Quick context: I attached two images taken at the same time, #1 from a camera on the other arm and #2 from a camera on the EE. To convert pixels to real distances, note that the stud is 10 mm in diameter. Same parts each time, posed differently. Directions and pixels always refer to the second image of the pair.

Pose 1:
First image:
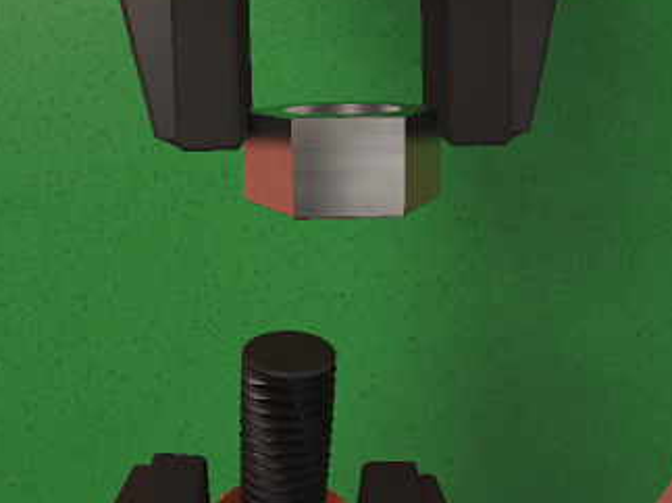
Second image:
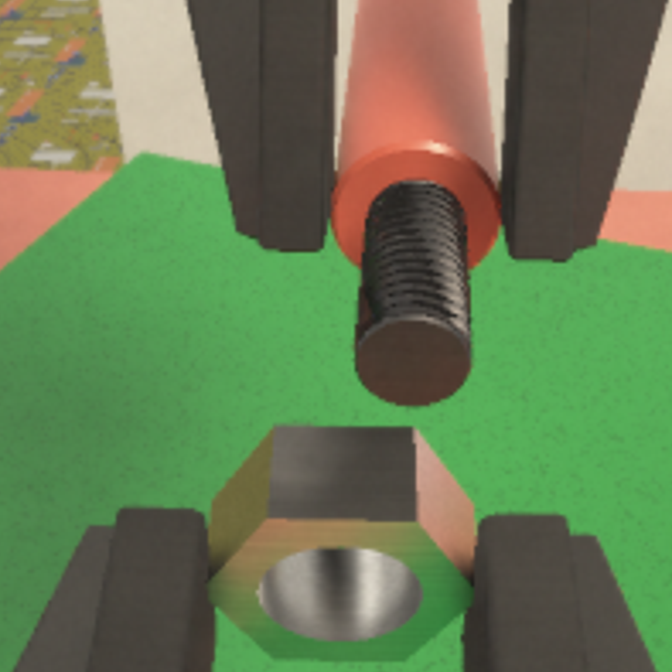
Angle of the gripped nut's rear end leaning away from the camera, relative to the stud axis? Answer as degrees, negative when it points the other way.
4

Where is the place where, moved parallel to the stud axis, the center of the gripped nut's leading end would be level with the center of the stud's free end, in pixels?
(355, 361)

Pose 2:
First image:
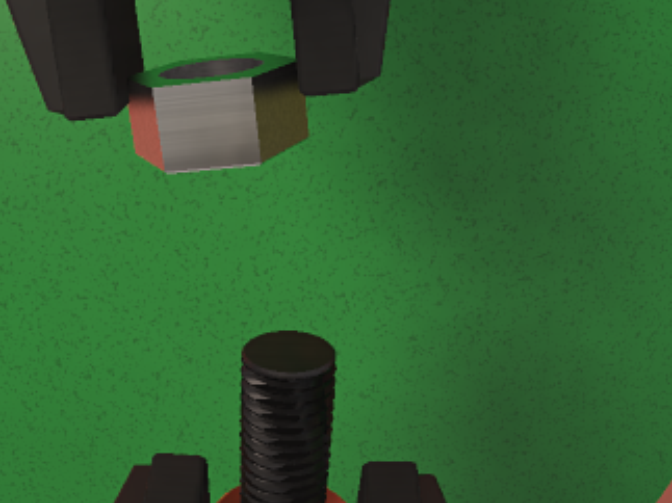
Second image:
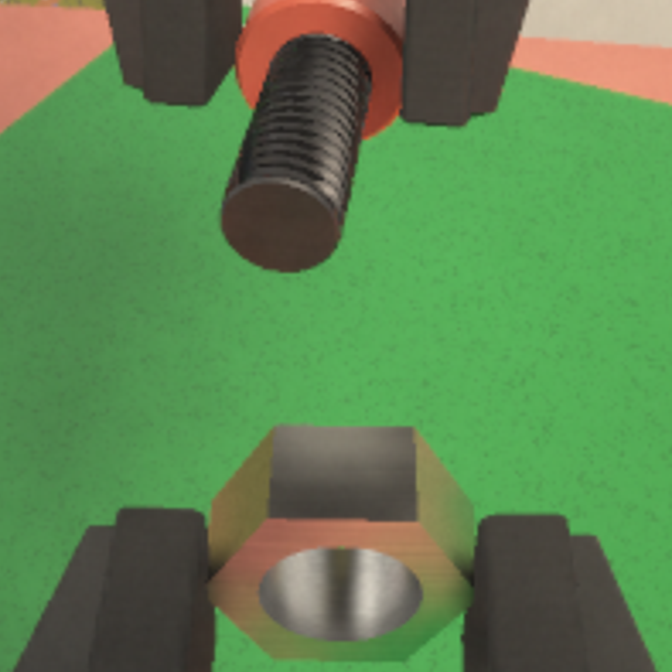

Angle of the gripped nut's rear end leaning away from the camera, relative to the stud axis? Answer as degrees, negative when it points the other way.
-4

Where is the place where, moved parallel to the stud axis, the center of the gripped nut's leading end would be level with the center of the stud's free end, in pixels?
(374, 320)

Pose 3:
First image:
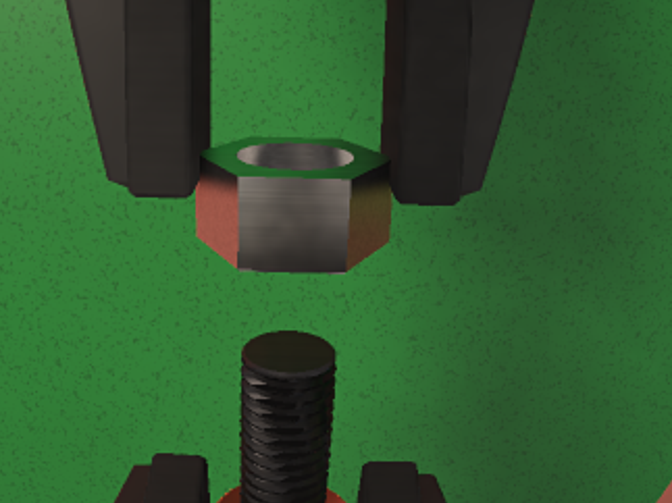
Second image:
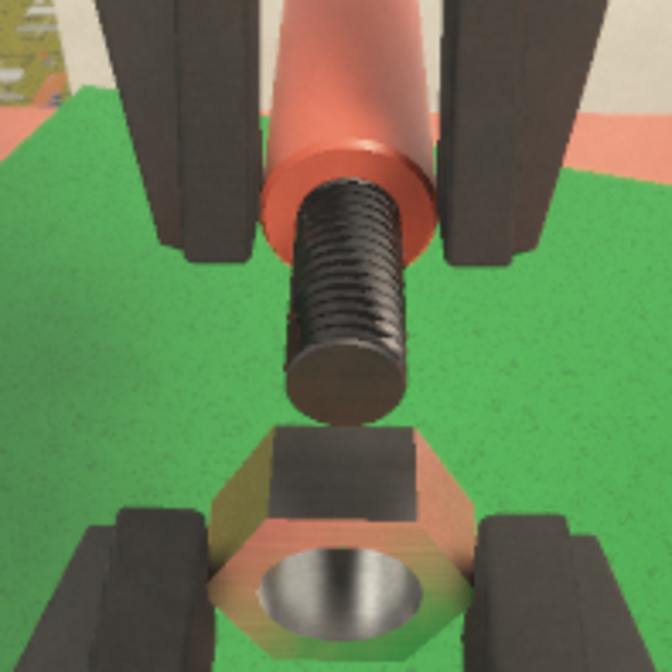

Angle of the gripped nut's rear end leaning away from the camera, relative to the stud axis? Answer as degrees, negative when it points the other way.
0

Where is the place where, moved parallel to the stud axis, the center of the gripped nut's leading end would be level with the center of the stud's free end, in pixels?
(345, 387)

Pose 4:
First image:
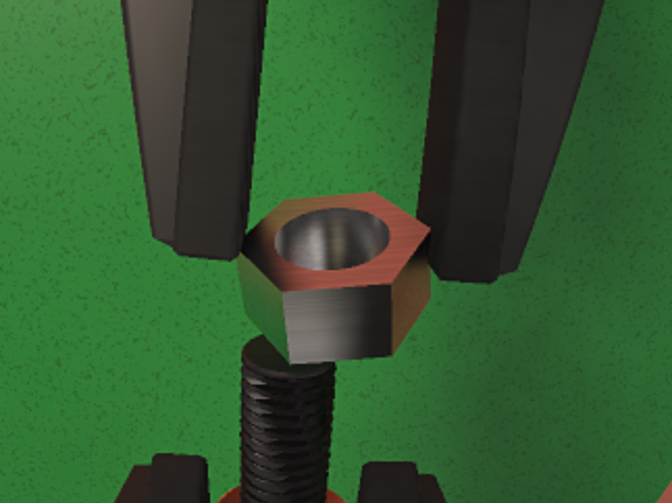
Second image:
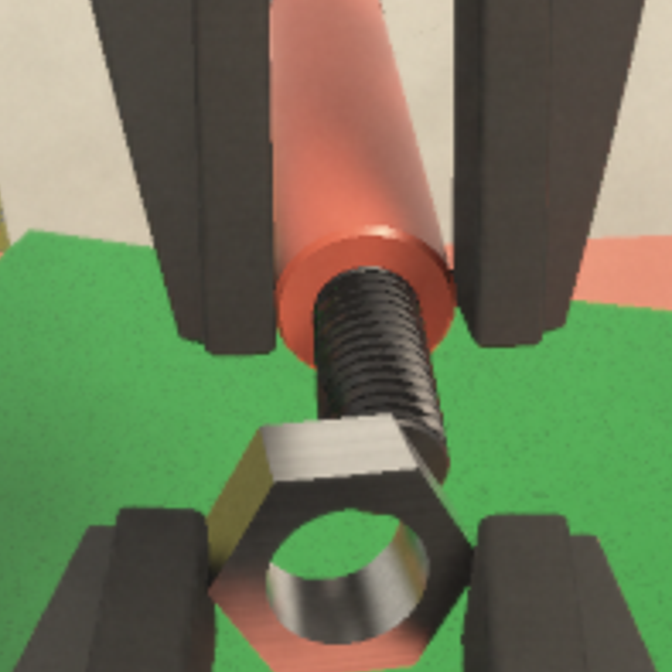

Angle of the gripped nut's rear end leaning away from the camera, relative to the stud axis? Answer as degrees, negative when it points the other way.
-12

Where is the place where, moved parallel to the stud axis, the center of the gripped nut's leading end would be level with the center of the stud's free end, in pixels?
(324, 474)

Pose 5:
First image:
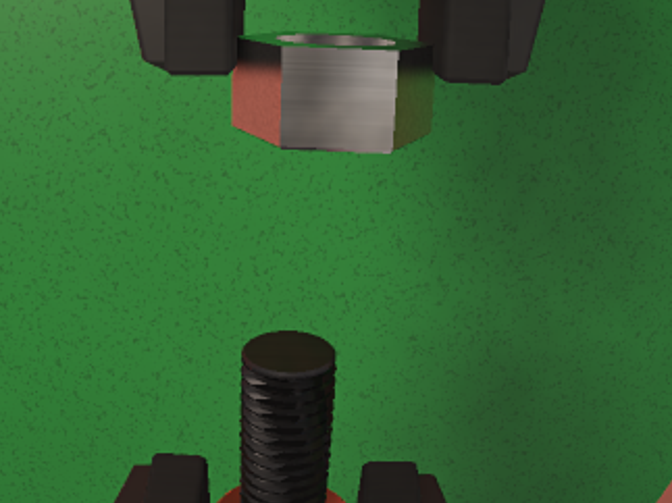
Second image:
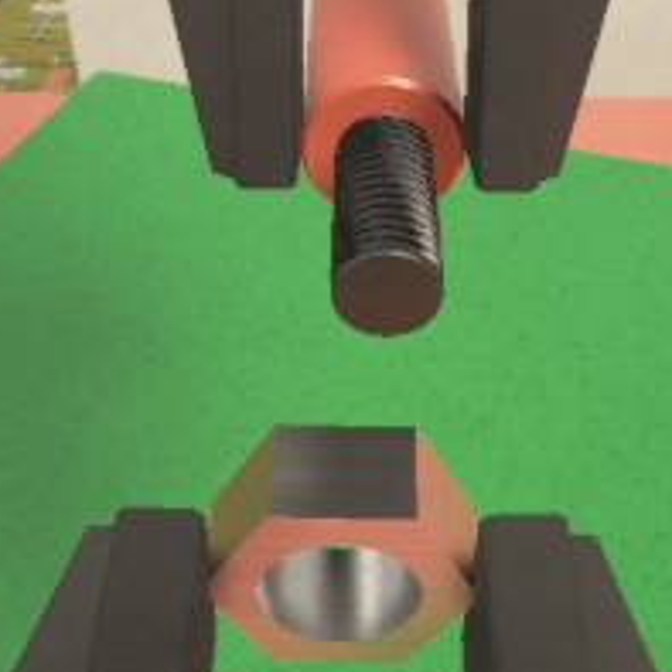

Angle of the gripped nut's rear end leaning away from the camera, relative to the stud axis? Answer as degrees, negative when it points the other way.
-1

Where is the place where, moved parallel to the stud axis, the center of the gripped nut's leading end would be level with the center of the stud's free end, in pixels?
(348, 299)
